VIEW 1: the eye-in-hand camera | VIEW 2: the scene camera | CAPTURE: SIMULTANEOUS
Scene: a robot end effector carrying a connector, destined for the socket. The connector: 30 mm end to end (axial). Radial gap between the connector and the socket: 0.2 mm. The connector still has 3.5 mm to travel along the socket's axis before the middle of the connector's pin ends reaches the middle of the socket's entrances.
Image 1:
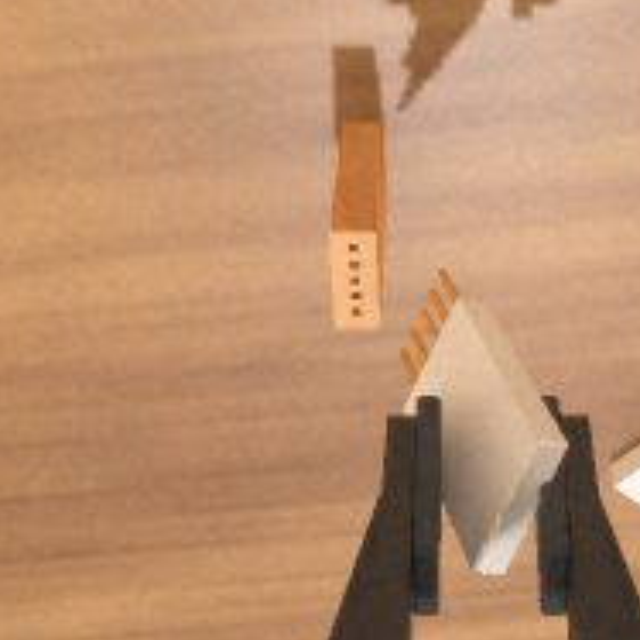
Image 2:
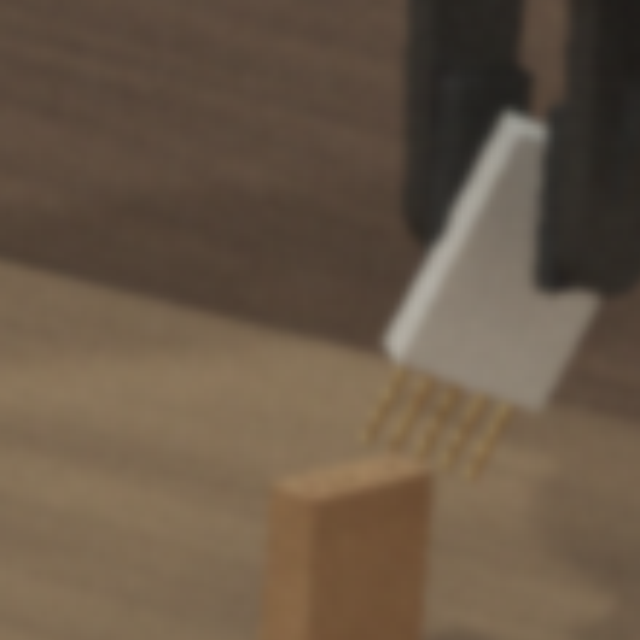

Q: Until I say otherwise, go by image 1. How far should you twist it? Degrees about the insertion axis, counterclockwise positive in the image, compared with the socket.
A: +29

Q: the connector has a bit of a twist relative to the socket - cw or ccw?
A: cw

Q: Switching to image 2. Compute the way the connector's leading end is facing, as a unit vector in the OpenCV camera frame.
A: [-0.42, 0.85, 0.32]

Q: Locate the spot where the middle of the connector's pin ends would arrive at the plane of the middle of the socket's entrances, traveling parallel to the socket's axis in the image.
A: [415, 500]

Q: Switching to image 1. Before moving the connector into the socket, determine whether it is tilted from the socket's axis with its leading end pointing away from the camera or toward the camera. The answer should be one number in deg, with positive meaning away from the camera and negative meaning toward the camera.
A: 14

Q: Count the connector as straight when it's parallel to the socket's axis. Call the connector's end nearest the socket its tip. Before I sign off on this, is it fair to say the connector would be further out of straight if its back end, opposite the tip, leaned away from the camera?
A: No

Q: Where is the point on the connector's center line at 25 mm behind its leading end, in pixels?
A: [501, 470]

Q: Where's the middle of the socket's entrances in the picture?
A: [355, 281]

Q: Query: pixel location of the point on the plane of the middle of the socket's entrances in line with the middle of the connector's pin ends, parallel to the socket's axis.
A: [422, 286]

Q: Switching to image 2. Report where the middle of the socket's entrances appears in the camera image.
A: [353, 476]

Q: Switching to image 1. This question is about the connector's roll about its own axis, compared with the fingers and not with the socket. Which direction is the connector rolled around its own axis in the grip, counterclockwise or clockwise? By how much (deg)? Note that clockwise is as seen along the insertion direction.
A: clockwise, 26°

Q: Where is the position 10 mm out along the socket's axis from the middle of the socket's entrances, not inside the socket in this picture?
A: [348, 355]

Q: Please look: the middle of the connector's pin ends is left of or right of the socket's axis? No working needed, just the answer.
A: right

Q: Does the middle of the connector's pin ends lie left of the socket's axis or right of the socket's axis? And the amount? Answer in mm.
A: right, 7.7 mm

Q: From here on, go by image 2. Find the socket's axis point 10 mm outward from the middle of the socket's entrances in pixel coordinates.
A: [361, 361]

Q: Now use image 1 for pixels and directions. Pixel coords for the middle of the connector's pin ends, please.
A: [422, 311]

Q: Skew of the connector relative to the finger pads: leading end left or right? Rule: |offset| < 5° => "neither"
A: left

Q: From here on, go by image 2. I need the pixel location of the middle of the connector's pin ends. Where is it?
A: [418, 460]
